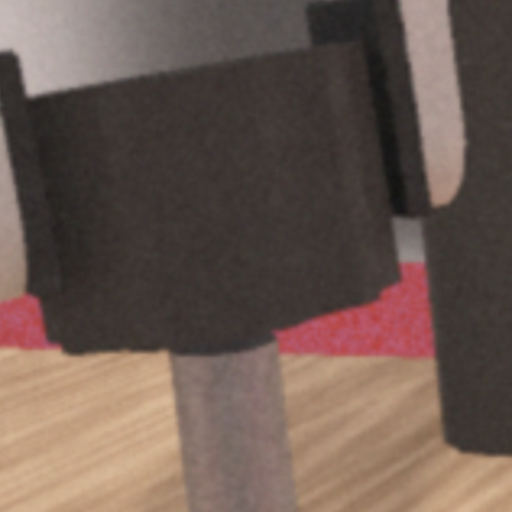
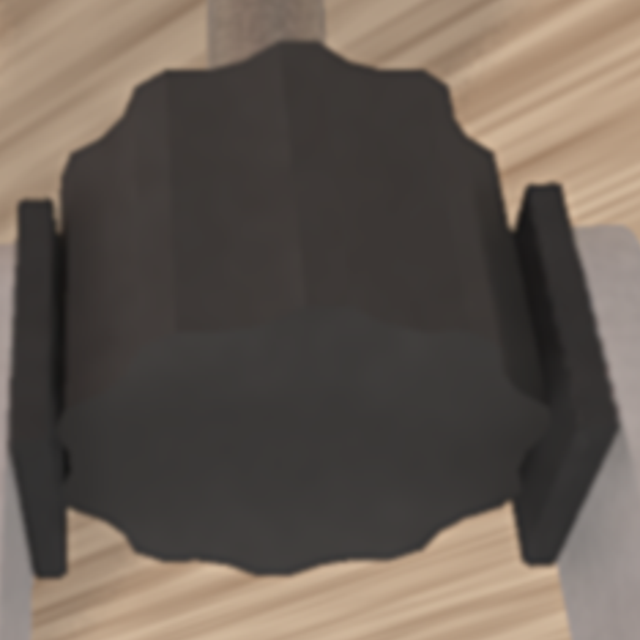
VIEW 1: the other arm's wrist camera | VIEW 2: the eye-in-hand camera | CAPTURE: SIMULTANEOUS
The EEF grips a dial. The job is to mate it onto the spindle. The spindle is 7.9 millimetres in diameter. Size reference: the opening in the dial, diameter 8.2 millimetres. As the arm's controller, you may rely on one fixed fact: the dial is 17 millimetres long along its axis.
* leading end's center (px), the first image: (225, 310)
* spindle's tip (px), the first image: (222, 343)
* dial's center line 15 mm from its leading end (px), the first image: (187, 99)
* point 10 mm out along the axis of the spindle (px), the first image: (206, 206)
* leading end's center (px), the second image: (274, 212)
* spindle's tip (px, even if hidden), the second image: (270, 203)
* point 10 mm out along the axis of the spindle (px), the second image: (273, 331)
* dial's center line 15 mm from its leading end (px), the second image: (293, 428)
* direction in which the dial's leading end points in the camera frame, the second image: [-0.01, -0.84, 0.54]
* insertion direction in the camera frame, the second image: [0.04, -0.82, 0.57]
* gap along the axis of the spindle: 2.7 mm
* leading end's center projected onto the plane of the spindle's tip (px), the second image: (273, 179)
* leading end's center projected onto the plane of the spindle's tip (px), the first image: (230, 348)
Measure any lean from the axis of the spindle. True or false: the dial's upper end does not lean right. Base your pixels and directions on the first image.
true
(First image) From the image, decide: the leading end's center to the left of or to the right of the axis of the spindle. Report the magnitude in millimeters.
right, 0.5 mm
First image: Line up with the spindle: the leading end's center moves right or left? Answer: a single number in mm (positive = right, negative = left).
-0.5
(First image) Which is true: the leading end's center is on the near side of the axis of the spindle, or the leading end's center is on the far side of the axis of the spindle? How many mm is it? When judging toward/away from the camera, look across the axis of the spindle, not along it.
near side, 1.8 mm
